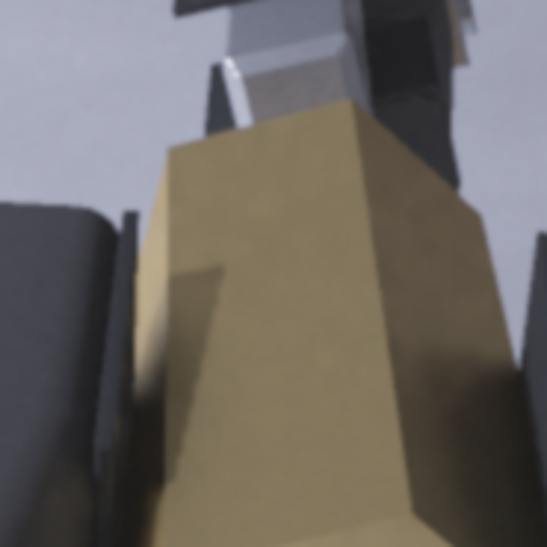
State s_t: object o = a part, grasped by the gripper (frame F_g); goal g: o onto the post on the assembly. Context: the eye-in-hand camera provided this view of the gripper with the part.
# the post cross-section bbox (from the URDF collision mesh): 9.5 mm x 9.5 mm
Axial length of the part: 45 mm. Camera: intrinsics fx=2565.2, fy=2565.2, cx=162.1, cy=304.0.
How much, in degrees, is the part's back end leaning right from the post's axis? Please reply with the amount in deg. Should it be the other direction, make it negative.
+2.0
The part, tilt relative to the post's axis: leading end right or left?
left
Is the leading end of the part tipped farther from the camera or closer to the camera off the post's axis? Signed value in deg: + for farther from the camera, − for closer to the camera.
-7.7
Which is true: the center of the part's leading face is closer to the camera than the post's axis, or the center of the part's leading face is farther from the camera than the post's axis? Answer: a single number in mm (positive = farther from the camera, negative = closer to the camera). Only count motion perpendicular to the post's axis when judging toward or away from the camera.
0
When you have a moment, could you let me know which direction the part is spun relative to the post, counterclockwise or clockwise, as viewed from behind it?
Counterclockwise
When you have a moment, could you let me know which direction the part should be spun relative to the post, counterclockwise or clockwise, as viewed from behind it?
Clockwise
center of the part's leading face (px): (301, 259)
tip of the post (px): (300, 112)
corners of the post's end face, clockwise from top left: (234, 72), (341, 48), (365, 150), (259, 174)
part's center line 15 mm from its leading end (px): (313, 384)
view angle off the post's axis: 16.8 deg
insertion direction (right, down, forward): [0.05, -0.36, 0.93]
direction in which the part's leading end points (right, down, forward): [0.00, -0.48, 0.88]
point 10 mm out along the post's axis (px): (300, 154)
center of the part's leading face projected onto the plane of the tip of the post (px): (299, 112)
